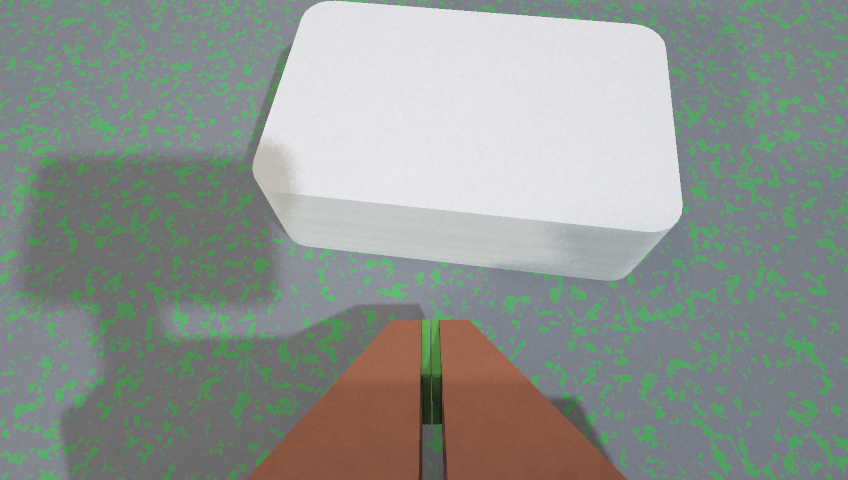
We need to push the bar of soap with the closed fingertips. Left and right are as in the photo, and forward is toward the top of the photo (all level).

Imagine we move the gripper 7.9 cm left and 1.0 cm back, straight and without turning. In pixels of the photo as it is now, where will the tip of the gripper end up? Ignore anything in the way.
(39, 393)

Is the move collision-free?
Yes.

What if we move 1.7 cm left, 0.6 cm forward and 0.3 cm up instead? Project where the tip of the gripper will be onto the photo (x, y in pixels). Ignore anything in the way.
(350, 310)

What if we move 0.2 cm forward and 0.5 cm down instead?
(430, 337)

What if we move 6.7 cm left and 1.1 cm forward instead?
(121, 293)

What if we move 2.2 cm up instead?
(430, 309)

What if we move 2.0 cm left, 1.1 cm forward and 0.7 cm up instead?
(332, 279)
